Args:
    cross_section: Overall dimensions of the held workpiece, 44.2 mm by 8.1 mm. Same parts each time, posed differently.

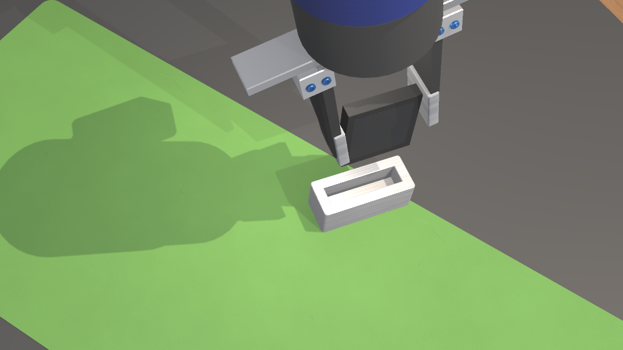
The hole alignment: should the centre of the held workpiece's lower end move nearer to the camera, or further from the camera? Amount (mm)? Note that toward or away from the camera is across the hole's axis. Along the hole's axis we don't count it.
6 mm nearer
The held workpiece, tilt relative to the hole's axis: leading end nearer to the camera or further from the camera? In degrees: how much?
1° further
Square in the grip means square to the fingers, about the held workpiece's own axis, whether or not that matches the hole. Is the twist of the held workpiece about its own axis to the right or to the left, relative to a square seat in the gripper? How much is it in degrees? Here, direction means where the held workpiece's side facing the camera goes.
2° left
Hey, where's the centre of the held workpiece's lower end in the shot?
(372, 150)

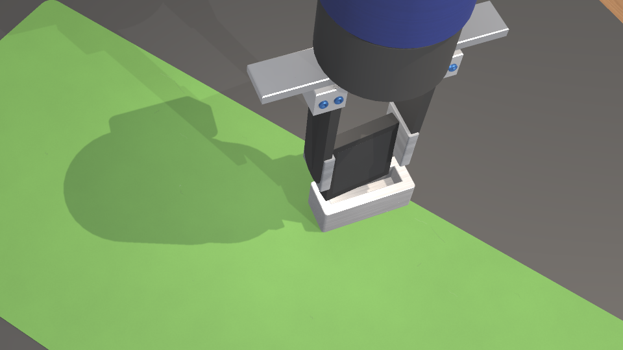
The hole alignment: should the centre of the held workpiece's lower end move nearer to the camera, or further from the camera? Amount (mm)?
4 mm further
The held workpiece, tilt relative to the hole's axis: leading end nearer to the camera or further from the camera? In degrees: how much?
3° nearer
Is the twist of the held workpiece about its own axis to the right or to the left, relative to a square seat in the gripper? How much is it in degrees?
6° right
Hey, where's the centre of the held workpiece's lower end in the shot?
(354, 182)

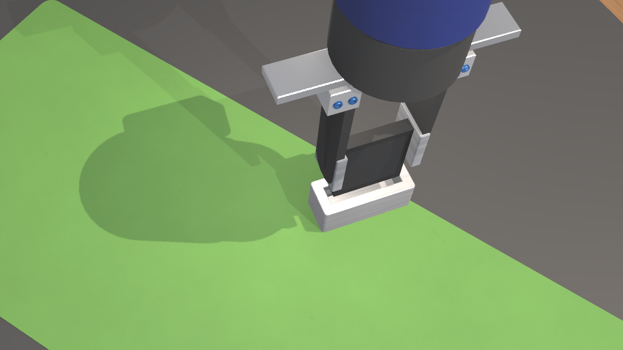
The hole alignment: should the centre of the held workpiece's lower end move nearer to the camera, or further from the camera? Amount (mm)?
0 mm
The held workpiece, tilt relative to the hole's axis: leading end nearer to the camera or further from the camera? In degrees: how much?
0°
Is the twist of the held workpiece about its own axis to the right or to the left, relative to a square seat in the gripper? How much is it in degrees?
0°
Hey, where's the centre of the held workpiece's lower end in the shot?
(364, 181)

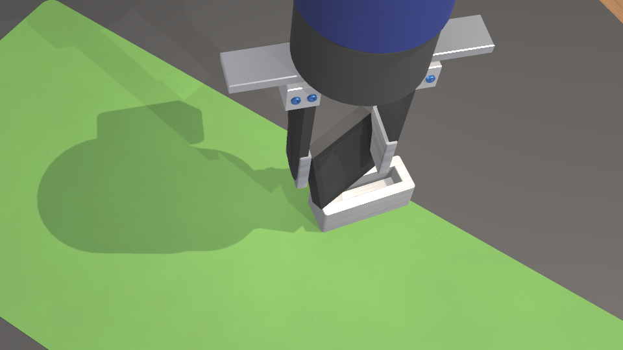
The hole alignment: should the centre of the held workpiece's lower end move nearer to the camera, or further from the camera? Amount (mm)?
9 mm further
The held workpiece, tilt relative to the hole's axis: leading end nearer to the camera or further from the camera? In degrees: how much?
1° nearer
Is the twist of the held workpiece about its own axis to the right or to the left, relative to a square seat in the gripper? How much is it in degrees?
27° right
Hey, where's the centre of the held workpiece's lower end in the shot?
(344, 183)

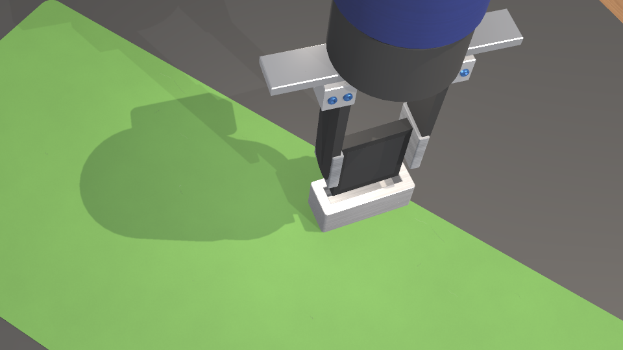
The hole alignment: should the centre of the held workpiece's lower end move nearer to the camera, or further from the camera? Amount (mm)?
1 mm nearer
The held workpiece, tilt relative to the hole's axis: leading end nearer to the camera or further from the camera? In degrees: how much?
0°
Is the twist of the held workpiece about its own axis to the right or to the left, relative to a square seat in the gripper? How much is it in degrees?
5° right
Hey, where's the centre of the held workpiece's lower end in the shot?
(363, 180)

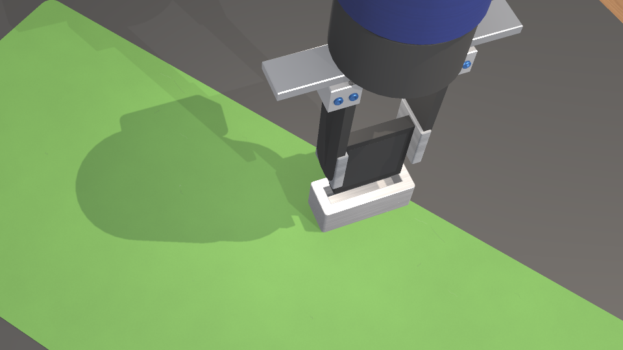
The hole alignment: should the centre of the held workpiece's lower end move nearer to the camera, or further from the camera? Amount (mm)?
0 mm
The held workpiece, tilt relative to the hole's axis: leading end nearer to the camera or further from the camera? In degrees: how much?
0°
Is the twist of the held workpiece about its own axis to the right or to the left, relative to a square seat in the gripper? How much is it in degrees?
0°
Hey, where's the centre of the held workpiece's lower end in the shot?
(364, 178)

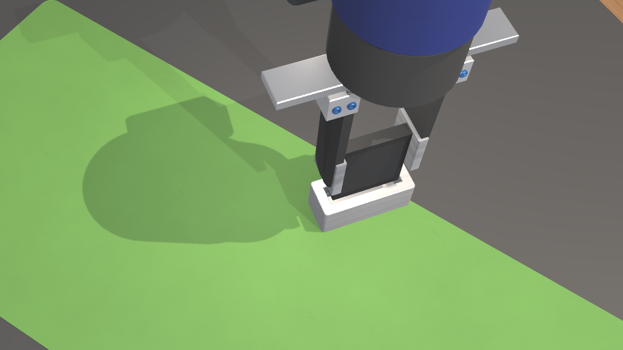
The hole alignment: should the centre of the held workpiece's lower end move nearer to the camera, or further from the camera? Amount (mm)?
0 mm
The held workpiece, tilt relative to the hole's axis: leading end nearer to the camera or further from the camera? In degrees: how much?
0°
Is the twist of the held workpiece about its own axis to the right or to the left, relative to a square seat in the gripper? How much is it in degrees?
0°
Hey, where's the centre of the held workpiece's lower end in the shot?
(363, 184)

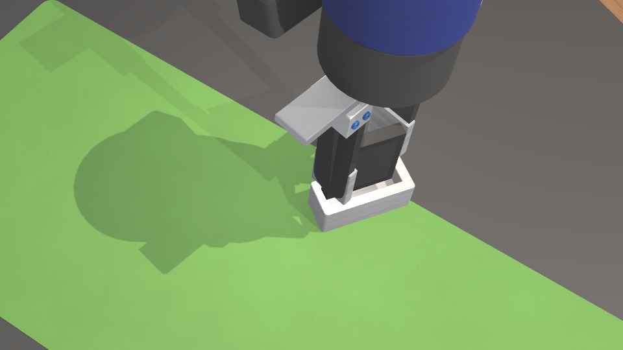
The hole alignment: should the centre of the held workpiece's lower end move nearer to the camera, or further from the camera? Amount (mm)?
1 mm further
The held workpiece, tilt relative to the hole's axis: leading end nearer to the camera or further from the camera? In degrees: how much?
1° further
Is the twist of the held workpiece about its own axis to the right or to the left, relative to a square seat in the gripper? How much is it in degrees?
23° left
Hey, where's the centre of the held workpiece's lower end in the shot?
(356, 183)
